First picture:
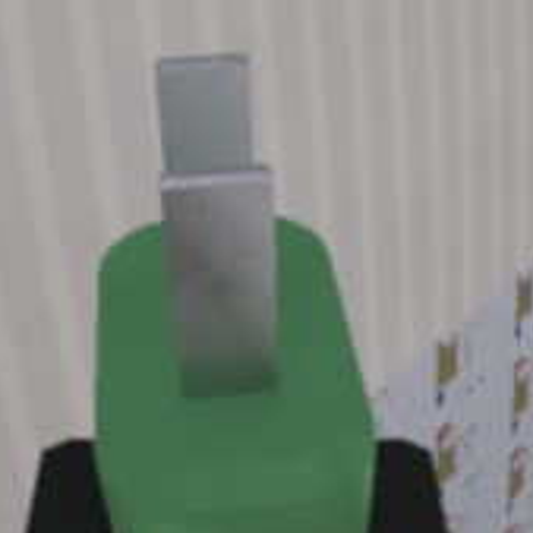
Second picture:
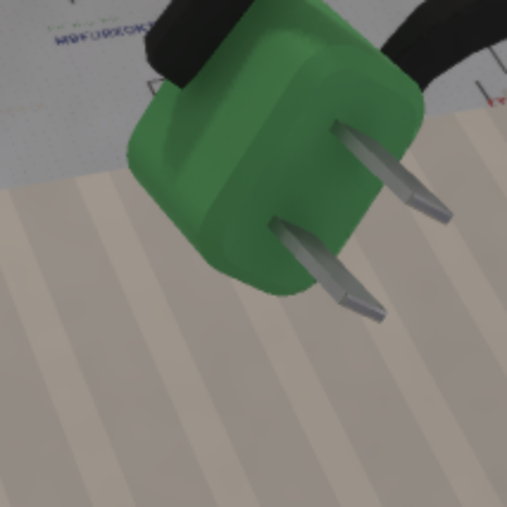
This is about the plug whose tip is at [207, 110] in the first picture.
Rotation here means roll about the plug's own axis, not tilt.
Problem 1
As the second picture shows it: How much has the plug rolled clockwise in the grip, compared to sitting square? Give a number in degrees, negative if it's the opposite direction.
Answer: -5
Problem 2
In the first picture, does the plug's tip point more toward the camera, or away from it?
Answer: Toward
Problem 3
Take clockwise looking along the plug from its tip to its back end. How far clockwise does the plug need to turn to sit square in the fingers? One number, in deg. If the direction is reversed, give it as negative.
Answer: 5
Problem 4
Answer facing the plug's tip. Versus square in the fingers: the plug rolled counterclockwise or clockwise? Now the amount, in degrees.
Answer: Counterclockwise, 5°
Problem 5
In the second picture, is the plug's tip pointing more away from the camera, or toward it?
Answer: Toward
